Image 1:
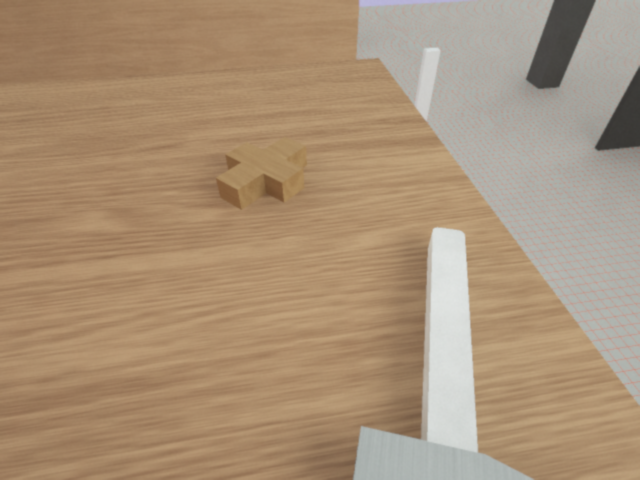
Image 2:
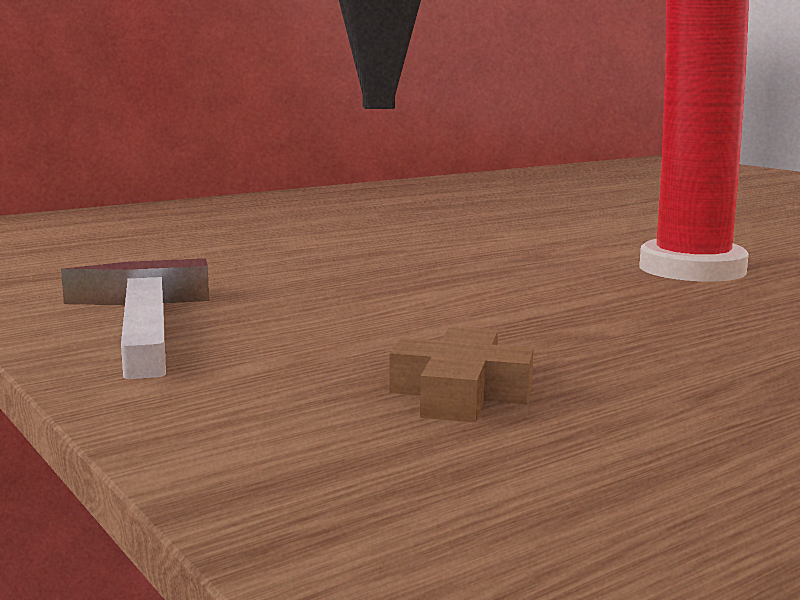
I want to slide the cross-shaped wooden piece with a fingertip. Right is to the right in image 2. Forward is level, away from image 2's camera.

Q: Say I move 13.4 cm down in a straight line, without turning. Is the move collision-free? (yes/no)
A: yes
